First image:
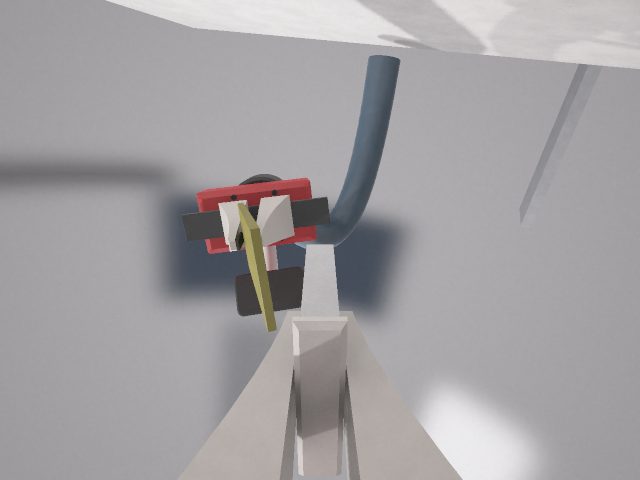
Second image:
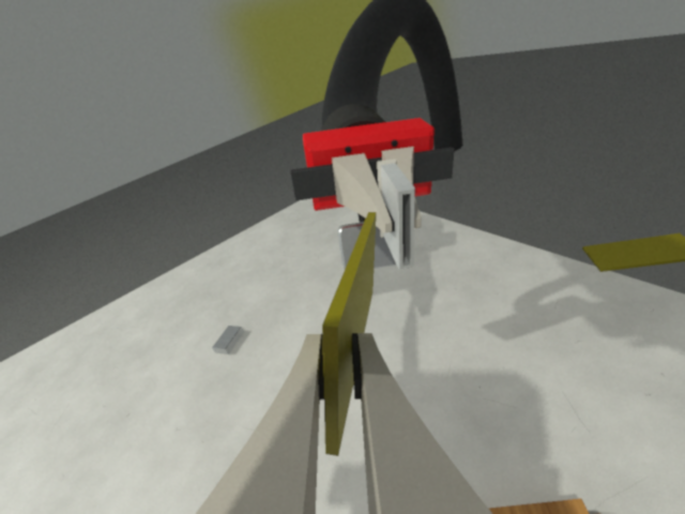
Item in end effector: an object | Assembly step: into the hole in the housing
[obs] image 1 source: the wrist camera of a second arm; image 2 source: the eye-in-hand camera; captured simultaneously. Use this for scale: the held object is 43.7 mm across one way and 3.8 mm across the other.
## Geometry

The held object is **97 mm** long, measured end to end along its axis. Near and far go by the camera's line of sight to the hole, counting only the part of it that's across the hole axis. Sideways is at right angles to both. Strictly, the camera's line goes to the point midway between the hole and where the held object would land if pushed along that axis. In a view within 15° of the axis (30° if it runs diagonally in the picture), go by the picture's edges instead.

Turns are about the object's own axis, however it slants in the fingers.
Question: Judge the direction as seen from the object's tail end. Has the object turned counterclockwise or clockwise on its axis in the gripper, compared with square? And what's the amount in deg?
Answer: 1° clockwise

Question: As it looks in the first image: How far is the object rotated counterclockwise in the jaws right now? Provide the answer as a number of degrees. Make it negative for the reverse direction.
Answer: +1

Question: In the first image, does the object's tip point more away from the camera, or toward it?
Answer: toward
